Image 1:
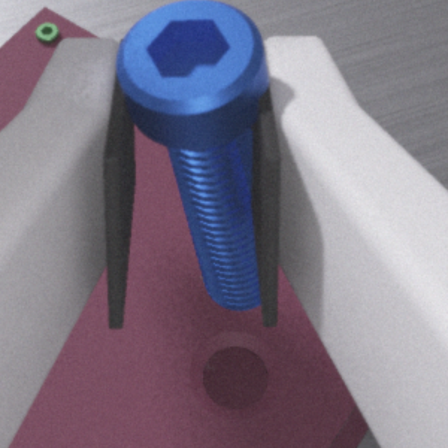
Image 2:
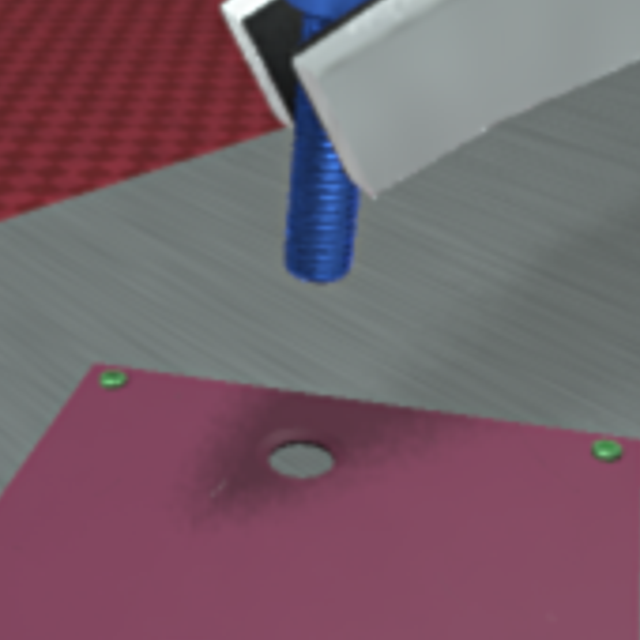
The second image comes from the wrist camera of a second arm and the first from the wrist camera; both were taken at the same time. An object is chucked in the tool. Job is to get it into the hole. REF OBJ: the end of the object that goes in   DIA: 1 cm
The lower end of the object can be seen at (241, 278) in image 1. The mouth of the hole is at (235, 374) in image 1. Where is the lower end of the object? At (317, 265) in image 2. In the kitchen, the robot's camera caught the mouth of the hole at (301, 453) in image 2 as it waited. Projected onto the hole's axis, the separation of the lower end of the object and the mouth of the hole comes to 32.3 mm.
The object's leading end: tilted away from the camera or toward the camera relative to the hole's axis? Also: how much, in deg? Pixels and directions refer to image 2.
away, 8°
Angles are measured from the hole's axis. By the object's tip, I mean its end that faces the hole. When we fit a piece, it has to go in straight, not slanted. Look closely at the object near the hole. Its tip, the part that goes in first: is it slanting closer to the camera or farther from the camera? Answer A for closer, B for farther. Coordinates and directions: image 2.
B
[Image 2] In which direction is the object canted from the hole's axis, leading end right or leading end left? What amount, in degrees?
left, 3°
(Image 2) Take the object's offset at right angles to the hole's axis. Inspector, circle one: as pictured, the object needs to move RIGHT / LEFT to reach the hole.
Left
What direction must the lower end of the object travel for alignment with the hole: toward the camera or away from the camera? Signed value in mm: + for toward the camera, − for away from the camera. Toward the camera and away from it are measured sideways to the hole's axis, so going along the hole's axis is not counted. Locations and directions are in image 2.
1
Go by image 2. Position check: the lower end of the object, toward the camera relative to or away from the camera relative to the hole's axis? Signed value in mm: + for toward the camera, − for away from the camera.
-1
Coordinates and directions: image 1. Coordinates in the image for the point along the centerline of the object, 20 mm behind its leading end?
(222, 196)
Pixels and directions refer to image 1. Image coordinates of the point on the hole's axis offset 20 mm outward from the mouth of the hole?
(238, 312)
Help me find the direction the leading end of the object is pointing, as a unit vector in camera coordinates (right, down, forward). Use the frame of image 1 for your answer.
[0.13, 0.68, 0.72]
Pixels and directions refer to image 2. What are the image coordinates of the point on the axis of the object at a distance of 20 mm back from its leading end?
(329, 141)
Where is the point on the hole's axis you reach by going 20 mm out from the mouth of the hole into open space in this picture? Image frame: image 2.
(305, 341)
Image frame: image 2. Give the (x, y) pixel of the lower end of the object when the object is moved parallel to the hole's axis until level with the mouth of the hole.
(310, 451)
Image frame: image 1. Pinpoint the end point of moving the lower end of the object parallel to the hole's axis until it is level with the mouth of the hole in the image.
(235, 384)
